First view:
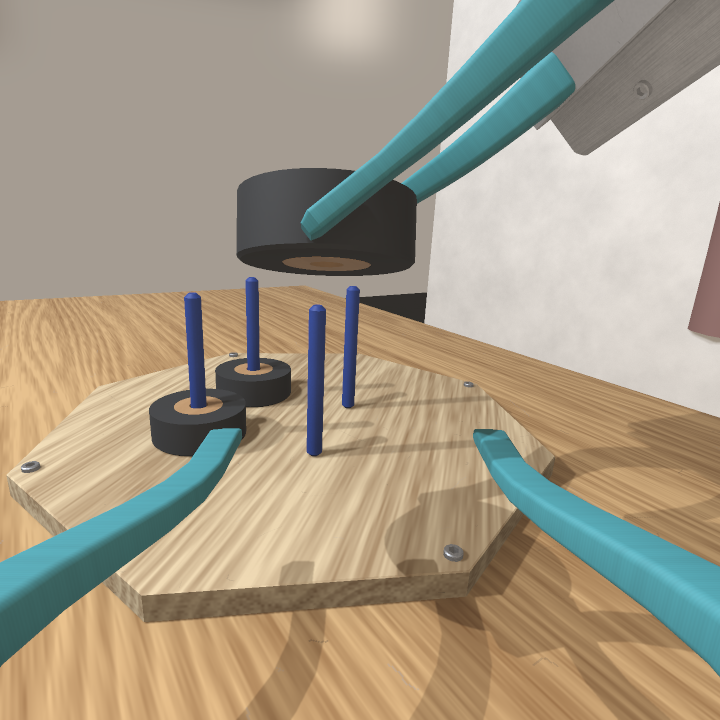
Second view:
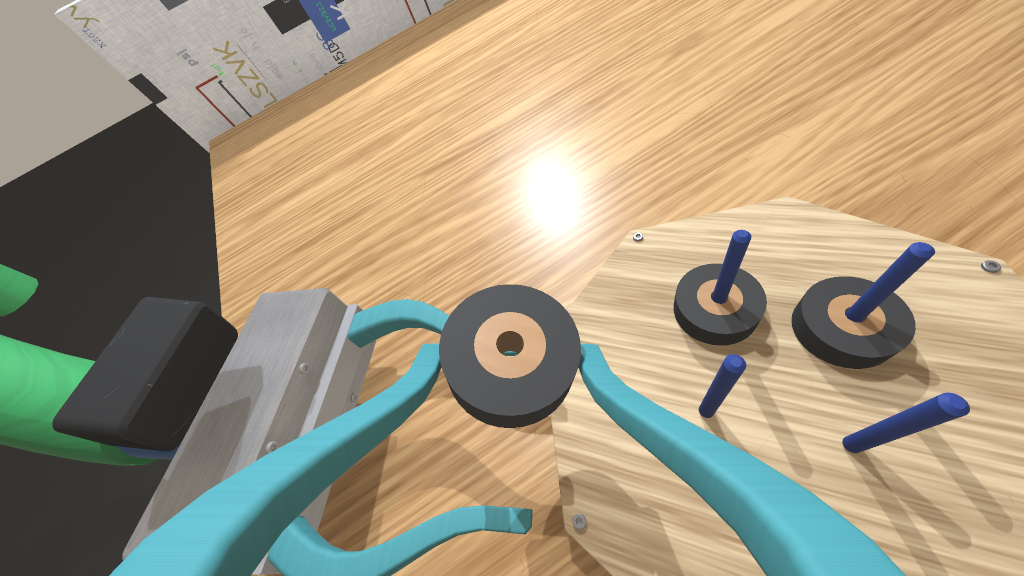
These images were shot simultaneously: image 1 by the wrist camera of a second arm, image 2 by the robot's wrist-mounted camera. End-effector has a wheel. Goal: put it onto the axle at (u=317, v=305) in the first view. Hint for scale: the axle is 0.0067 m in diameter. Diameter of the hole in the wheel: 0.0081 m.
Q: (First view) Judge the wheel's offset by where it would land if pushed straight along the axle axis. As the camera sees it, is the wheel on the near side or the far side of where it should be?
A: the near side

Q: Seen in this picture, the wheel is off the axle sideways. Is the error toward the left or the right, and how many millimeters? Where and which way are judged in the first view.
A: Toward the right, 2 mm

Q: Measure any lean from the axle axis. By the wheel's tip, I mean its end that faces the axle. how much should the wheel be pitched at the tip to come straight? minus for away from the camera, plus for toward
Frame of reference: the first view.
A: -15°
